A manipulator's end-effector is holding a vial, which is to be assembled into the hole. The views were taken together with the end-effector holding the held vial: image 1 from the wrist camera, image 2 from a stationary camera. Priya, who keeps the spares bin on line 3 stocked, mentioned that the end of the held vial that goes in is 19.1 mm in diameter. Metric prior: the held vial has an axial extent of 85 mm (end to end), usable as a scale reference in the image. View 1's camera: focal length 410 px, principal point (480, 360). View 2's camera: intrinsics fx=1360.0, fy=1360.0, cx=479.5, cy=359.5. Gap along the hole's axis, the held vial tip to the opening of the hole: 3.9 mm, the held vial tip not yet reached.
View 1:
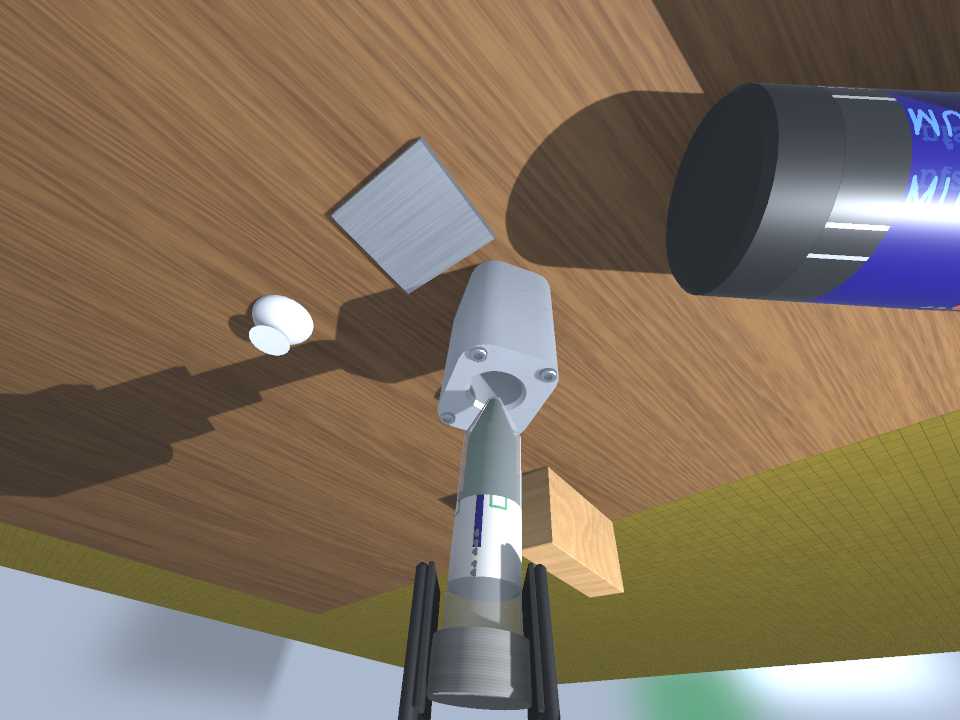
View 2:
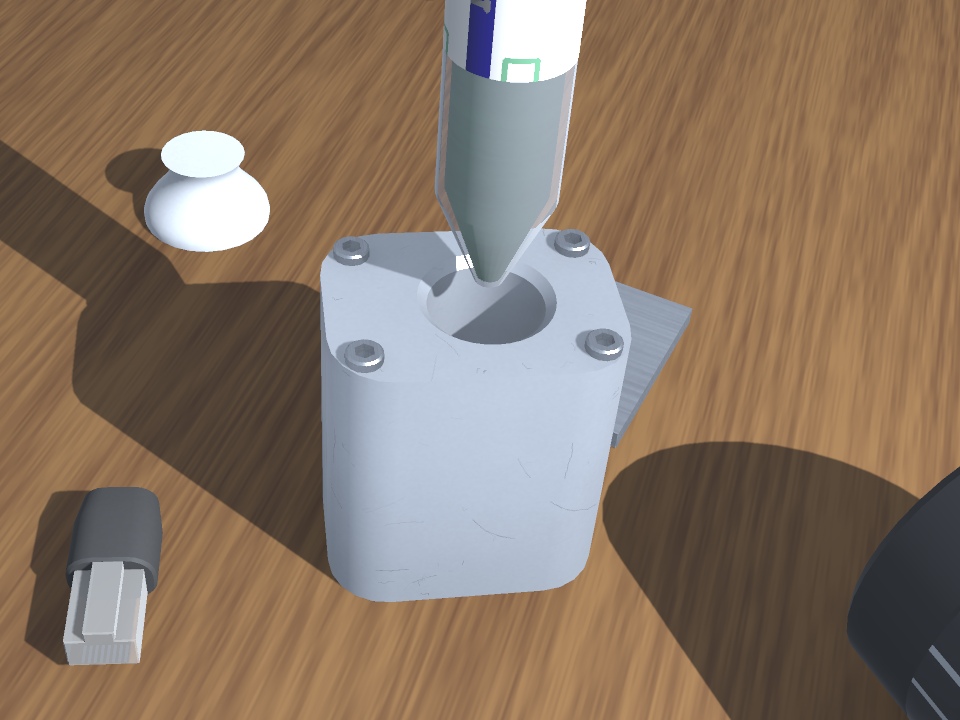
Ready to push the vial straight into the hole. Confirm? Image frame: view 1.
Yes. It's lined up and straight, so guide it straight in.
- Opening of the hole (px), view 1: (495, 392)
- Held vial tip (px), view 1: (494, 400)
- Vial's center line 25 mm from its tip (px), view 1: (491, 459)
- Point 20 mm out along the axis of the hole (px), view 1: (493, 436)
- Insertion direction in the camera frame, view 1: [0.07, -0.69, 0.72]
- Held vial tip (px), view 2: (488, 278)
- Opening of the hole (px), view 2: (487, 297)
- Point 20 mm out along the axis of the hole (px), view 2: (496, 198)
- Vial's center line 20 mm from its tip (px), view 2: (498, 176)
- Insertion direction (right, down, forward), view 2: [-0.07, 0.73, 0.68]
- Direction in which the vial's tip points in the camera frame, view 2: [-0.07, 0.73, 0.68]
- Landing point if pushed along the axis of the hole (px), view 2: (486, 296)
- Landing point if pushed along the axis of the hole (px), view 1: (495, 392)
